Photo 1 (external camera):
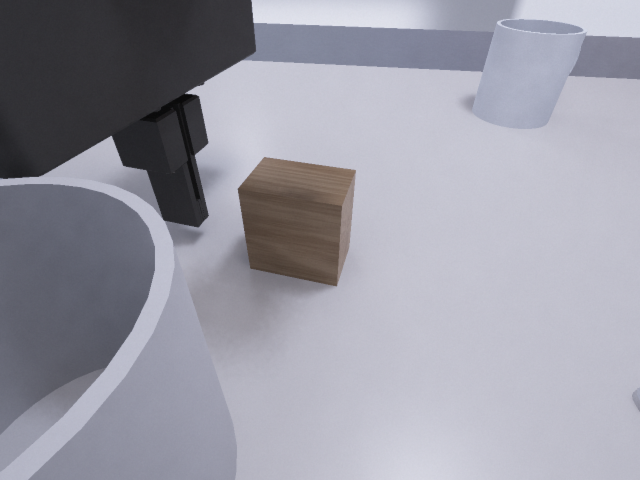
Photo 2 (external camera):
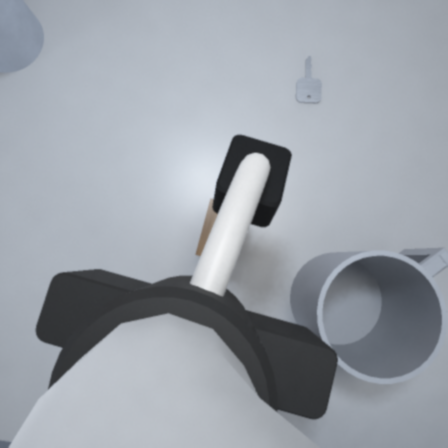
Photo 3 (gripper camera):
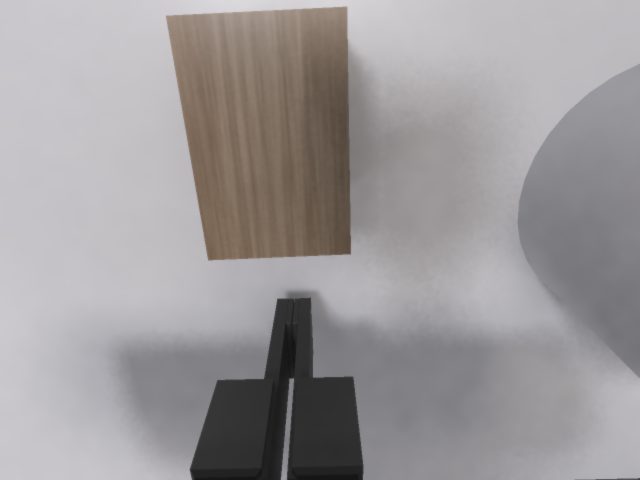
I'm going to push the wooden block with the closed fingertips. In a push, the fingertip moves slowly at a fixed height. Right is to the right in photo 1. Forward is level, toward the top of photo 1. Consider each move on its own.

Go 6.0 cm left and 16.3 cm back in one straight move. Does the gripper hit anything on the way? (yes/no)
yes

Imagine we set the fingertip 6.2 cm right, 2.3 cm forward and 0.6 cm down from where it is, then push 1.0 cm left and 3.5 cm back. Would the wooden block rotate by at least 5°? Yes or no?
Yes

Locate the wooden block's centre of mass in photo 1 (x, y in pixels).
(300, 221)

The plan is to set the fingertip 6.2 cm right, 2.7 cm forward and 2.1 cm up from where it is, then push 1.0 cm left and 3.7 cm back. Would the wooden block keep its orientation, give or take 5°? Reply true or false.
false

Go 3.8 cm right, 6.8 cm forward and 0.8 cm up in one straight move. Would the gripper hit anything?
No.

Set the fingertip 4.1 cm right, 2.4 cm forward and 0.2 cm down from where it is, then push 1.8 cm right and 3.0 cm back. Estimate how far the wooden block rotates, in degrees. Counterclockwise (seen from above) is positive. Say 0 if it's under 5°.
21

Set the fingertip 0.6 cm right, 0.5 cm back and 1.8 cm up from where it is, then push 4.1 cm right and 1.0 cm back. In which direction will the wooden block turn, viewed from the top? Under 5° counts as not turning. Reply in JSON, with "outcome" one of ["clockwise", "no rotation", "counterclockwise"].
{"outcome": "no rotation"}

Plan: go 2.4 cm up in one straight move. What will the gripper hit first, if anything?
Nothing

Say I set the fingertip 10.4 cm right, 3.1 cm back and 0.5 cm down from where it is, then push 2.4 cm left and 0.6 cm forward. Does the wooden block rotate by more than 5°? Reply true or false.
false

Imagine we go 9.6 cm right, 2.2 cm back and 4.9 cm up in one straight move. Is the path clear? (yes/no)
no

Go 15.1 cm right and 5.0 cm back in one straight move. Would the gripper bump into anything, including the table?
Yes.
